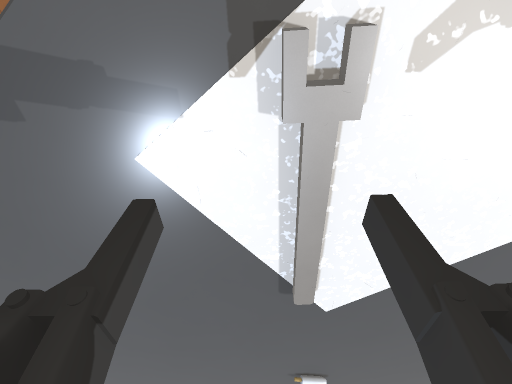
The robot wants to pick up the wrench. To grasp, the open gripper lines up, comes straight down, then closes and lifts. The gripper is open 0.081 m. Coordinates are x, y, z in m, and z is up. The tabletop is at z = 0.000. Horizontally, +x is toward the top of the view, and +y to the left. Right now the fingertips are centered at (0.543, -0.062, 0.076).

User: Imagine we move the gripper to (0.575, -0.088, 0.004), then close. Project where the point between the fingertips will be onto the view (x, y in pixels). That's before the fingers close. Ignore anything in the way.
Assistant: (308, 77)

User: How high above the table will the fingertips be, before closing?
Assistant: 0.004 m

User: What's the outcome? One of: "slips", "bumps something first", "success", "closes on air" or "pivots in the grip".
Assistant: pivots in the grip

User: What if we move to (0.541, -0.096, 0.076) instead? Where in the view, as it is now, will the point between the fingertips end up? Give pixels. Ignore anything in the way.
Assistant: (348, 214)

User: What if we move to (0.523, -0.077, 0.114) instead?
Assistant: (308, 337)

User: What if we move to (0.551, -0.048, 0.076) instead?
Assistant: (224, 194)

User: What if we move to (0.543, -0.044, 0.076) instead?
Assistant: (216, 212)

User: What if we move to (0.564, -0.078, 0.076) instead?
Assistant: (310, 164)

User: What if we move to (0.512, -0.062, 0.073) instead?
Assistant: (260, 256)

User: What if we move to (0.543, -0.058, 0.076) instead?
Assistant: (251, 212)
